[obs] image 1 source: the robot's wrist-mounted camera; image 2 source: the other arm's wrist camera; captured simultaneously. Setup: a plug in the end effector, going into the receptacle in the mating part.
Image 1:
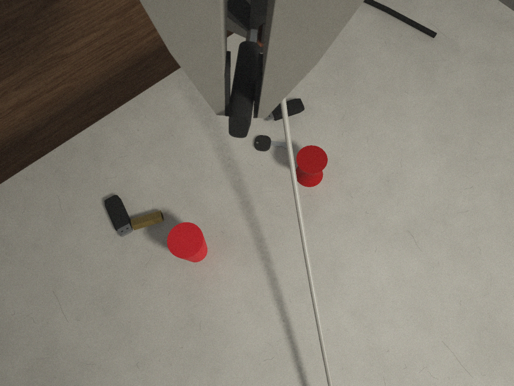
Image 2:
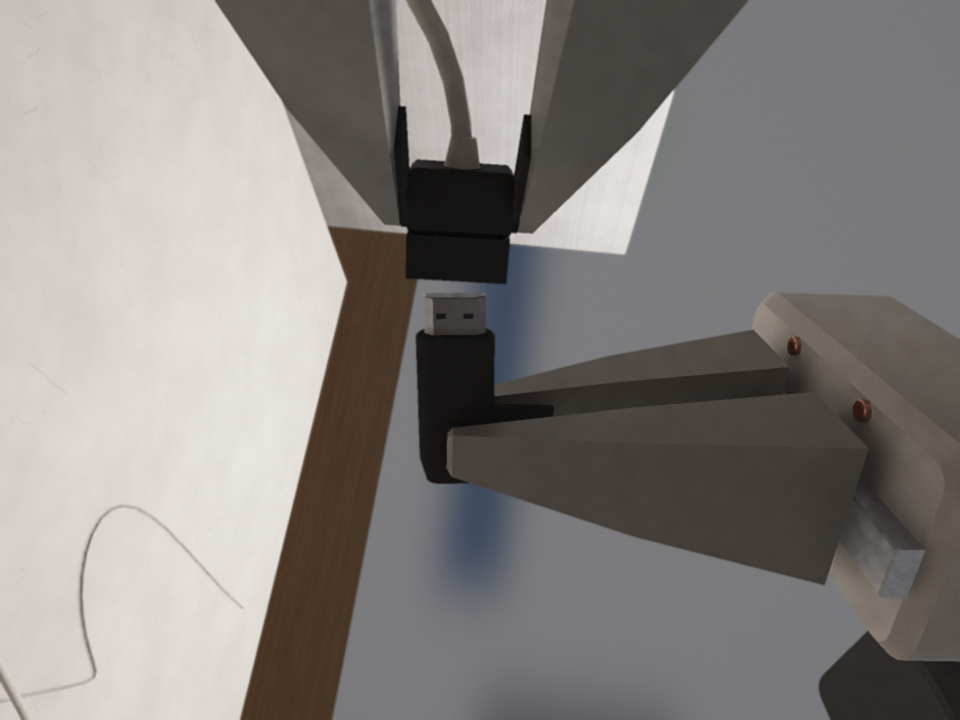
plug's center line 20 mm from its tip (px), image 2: (455, 377)

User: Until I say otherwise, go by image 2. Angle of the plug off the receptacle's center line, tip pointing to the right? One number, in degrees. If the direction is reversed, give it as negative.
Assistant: -4
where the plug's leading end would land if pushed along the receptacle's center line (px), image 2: (455, 279)
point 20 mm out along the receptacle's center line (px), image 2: (452, 351)
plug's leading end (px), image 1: (251, 41)
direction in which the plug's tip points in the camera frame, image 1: [0.11, -0.90, 0.41]

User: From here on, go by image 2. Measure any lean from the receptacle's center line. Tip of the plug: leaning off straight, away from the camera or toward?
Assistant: Away

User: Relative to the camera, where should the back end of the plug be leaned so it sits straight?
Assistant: Away from the camera

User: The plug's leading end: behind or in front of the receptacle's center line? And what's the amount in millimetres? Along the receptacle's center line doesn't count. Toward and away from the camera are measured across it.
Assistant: 5.3 mm in front

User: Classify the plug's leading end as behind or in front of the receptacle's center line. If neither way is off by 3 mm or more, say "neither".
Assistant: in front
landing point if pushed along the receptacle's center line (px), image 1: (251, 34)
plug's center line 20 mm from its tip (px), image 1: (246, 75)
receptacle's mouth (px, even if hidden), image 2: (456, 272)
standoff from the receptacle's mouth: 3.6 mm

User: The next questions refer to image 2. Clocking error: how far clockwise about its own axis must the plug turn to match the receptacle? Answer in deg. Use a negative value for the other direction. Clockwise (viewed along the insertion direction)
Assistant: 0

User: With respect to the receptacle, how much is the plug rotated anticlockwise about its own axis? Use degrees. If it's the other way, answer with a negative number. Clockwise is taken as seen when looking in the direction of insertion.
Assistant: 0
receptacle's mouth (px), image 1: (263, 35)
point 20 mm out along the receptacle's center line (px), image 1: (262, 71)
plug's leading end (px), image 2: (454, 295)
